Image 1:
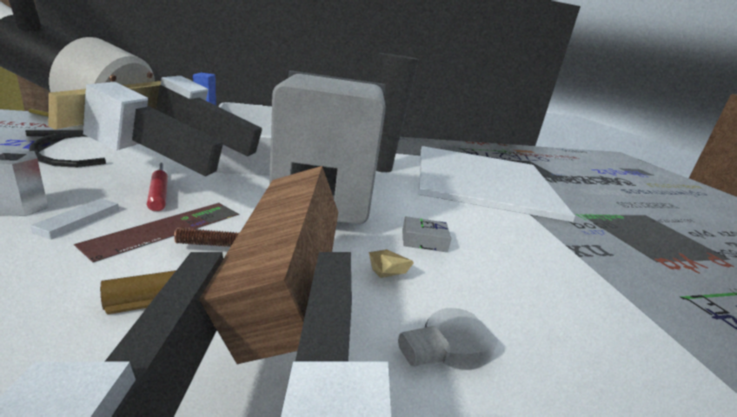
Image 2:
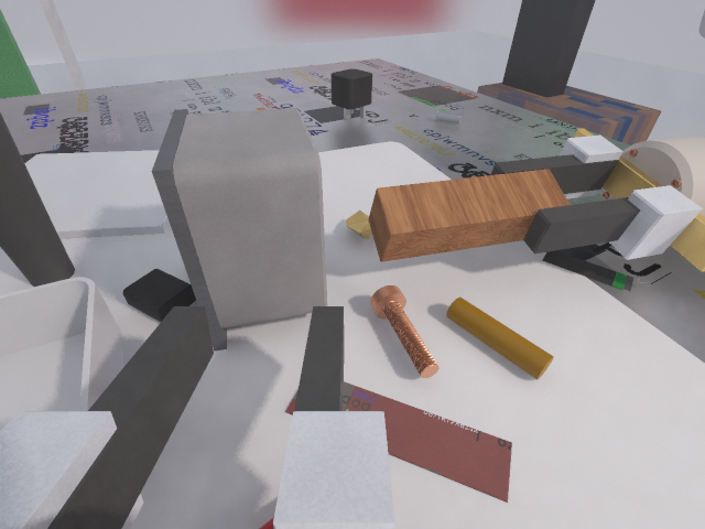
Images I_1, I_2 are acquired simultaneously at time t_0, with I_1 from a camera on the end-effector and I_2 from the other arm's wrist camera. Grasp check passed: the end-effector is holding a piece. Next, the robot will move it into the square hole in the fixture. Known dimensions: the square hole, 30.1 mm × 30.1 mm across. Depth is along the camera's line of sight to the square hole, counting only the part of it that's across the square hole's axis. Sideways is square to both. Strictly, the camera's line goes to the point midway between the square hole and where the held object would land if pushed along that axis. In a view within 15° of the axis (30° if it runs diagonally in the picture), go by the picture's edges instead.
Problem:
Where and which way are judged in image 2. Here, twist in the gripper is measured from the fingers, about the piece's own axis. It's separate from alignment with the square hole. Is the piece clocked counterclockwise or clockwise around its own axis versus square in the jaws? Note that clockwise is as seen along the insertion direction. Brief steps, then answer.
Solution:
Across its tip, its midline runs from (371, 205) to (384, 248)
Square in the fingers, that would run from (371, 210) to (386, 243)
So it's rolled about 16° counterclockwise
Answer: counterclockwise
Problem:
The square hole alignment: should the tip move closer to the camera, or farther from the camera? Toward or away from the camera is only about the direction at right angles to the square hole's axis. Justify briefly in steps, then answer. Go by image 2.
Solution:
Image 2: tip at (378, 226), square hole at (316, 247)
Image 1: tip at (306, 196), square hole at (312, 186)
Let g be the gap along the axis, d the offset away from image 2's camera, and s the offset downward in image 2
s ≈ -6.8 mm
In image 2 it looks 35.3 mm out along the axis: 0.99 g - 0.11 d = 35.3
In image 1 it looks -1.9 mm across the axis (right is positive): 0.93 d - 0.37 s = -1.9
Solving: g = 35.1 mm, d = -4.7 mm
Answer: farther
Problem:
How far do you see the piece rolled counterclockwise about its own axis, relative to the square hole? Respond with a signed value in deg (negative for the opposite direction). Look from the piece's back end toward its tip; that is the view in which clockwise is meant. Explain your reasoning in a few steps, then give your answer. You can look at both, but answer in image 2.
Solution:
Across its tip, its midline runs from (371, 205) to (384, 248)
Matched to the square hole, that would run from (370, 213) to (386, 240)
So it's rolled about 24° counterclockwise
Answer: 24
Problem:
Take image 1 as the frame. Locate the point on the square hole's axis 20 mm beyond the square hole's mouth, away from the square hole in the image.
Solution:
(308, 198)
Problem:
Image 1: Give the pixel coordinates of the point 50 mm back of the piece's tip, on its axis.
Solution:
(290, 238)
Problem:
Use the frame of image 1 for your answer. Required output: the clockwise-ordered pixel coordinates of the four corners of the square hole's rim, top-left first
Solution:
(291, 162), (337, 168), (333, 209), (289, 204)
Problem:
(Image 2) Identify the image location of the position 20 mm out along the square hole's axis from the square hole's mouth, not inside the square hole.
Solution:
(351, 242)
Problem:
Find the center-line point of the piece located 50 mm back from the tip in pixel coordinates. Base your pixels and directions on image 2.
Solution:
(460, 215)
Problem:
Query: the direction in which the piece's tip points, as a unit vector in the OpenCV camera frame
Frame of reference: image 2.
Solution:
[-0.97, 0.15, -0.20]
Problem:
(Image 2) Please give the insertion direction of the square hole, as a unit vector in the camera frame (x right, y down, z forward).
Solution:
[-0.97, 0.14, -0.20]
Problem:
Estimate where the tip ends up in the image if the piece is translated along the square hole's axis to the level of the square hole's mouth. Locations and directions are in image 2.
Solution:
(316, 234)
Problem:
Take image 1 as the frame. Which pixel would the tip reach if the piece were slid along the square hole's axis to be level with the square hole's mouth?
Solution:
(314, 175)
